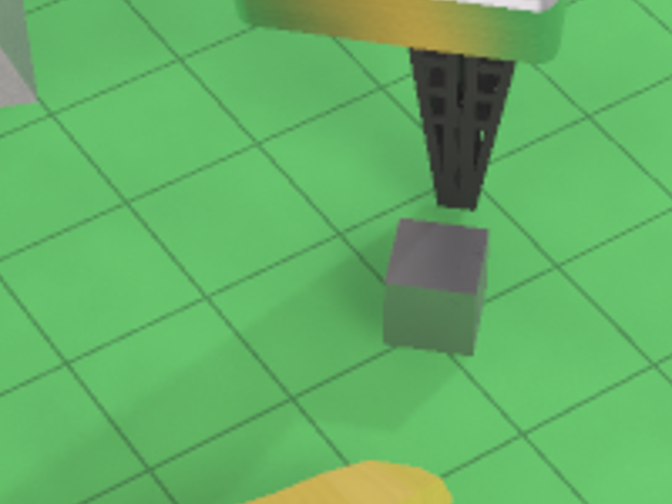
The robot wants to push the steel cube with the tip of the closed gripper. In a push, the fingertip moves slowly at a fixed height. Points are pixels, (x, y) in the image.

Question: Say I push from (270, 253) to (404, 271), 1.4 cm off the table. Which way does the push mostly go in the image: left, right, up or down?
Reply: right

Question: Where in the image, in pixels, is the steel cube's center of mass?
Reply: (436, 287)

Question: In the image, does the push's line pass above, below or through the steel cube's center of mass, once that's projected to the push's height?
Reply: Through it

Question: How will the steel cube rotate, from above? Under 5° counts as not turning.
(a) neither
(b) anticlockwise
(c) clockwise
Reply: a
